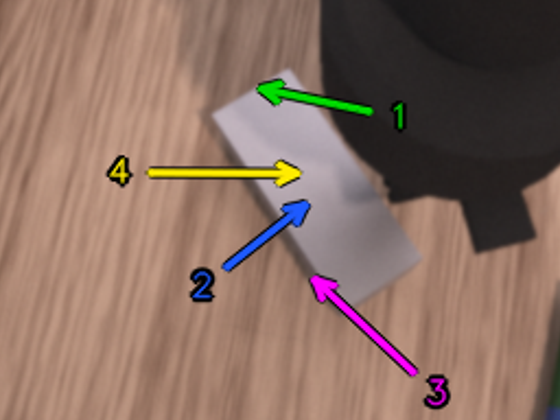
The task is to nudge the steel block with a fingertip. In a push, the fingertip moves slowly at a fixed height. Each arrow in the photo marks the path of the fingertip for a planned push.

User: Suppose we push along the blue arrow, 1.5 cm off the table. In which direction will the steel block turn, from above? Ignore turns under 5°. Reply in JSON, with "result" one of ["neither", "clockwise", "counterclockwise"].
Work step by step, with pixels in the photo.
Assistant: The push goes from (226, 266) to (304, 205).
In the photo, it goes mostly right.
The center of mass is at (315, 195).
The push's line passes through the center of mass.
Pushing right, through the center of mass, slides it with almost no turn.
Answer: {"result": "neither"}
